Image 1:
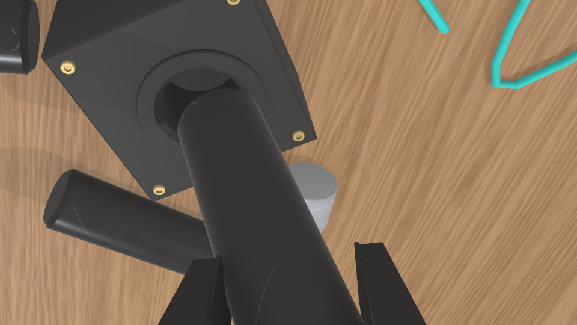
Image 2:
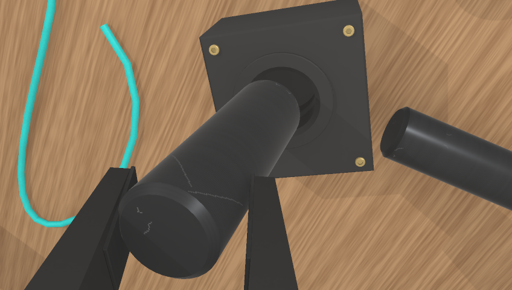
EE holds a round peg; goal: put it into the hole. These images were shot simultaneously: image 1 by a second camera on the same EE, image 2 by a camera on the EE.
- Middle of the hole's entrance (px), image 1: [203, 109]
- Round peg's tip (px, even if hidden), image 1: [219, 121]
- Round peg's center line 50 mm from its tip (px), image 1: [263, 237]
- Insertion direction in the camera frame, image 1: [-0.15, -0.65, 0.75]
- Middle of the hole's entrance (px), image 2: [282, 103]
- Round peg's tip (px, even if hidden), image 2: [268, 111]
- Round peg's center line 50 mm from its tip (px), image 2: [222, 166]
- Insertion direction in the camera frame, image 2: [0.15, -0.43, 0.89]
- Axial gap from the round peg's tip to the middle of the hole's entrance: 0.85 cm
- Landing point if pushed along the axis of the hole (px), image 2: [270, 103]
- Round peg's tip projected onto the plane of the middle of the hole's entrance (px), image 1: [217, 105]
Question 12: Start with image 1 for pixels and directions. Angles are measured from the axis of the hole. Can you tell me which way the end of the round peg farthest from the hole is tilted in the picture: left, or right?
Right
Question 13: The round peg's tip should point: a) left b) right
b
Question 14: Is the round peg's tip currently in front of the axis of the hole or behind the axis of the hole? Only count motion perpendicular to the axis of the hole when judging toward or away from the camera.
In front
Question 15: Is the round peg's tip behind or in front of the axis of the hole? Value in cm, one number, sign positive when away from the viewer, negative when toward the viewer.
-0.10
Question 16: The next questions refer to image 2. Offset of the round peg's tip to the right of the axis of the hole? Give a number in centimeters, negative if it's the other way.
-0.45
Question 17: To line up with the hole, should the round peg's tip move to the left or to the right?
Right
